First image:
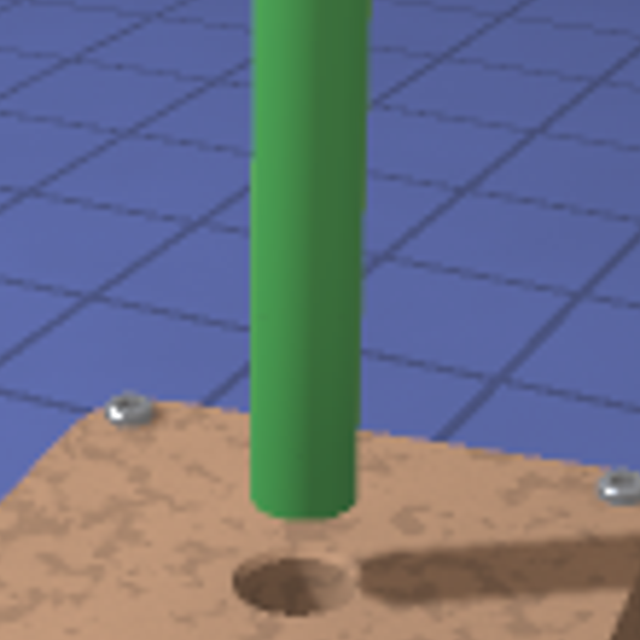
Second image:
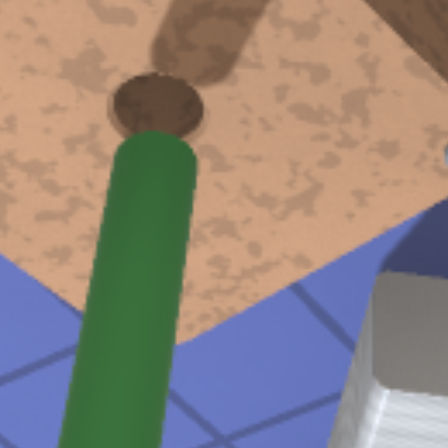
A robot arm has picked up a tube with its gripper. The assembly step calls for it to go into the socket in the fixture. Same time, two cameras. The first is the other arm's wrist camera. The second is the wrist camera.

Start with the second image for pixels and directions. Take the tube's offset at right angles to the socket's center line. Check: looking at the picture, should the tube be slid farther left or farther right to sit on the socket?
Farther left
